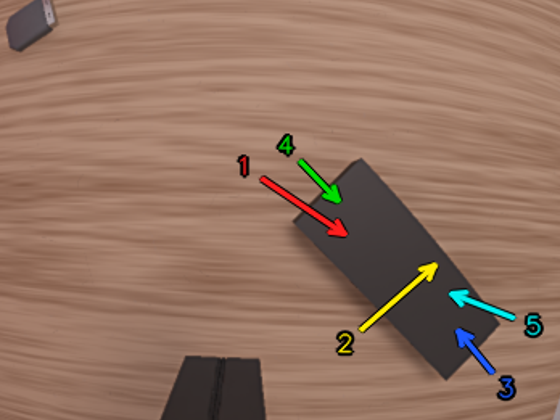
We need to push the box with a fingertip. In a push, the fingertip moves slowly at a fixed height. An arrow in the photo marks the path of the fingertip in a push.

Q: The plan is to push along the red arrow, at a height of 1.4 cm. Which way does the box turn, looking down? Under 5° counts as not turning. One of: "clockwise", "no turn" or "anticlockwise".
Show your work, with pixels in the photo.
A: The push goes from [262, 179] to [344, 233].
In the photo, it goes mostly right.
The center of mass is at [404, 275].
The push's line passes through the center of mass.
Pushing right, through the center of mass, slides it with almost no turn.
Answer: no turn
